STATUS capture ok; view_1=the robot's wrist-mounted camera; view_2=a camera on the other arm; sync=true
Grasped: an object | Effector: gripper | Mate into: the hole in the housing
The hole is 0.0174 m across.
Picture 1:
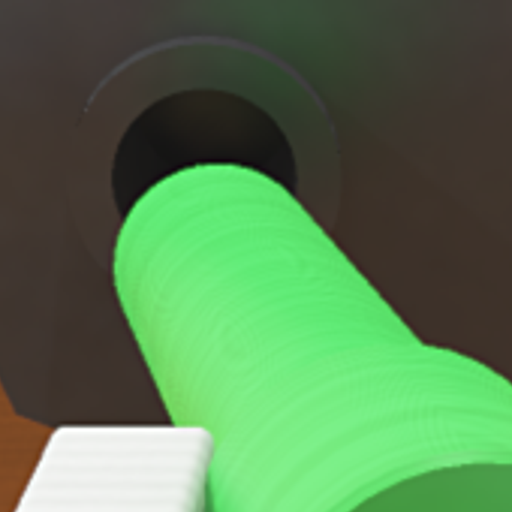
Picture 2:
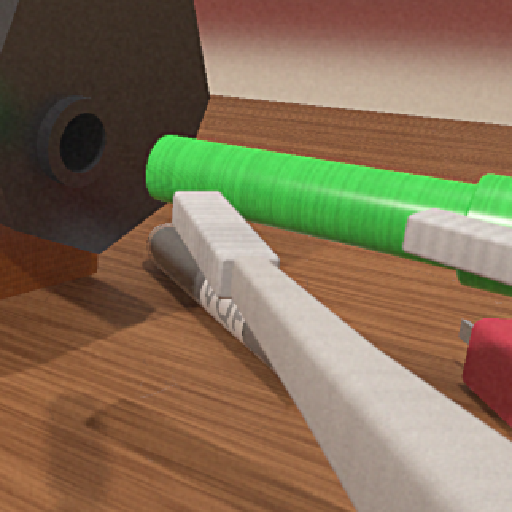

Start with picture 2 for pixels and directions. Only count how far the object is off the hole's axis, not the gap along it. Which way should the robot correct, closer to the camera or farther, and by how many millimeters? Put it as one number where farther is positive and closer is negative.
-2.0 mm

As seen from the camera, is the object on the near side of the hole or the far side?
far

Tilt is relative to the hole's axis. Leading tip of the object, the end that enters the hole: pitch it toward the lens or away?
Away

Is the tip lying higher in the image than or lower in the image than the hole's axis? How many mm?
Lower, 0.6 mm

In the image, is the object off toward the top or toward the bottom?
Bottom

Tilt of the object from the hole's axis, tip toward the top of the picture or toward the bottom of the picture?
Down

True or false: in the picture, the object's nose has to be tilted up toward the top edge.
True
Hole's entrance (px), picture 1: (204, 180)
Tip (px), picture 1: (216, 265)
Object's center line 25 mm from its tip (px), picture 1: (264, 340)
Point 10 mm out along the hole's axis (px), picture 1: (201, 203)
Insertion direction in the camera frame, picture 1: [-0.06, -0.29, 0.96]
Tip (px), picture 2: (165, 167)
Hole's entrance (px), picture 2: (83, 143)
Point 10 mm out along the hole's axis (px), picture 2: (107, 149)
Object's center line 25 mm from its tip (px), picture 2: (258, 186)
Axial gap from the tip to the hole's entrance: 29.3 mm
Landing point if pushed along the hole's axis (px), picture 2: (87, 146)
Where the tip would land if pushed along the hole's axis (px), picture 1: (224, 193)

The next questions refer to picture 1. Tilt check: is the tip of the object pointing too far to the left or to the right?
left

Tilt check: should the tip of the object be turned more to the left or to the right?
right
